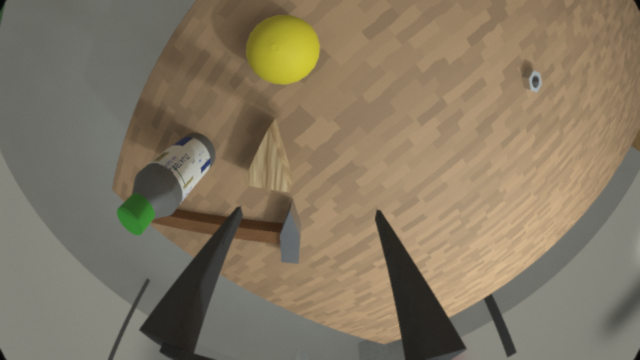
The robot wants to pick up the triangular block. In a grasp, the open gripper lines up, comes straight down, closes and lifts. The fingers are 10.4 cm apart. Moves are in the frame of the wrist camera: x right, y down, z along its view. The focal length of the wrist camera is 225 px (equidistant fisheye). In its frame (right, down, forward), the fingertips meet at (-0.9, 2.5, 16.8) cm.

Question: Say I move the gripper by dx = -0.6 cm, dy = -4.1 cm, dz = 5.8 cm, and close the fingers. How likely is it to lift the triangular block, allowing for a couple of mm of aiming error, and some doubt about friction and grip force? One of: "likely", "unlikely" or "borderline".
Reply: unlikely

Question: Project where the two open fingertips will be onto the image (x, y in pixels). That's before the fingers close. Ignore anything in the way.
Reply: (255, 163) and (356, 165)

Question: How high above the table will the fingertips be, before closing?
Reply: 1.7 cm

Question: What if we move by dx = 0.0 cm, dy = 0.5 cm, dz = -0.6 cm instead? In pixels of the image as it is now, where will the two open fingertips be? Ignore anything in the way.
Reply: (239, 218) and (377, 222)

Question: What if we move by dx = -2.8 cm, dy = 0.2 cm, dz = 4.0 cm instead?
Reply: (228, 206) and (335, 210)

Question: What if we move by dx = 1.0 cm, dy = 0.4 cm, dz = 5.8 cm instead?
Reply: (270, 207) and (371, 209)

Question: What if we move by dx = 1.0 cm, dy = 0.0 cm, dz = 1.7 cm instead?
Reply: (259, 208) and (382, 210)
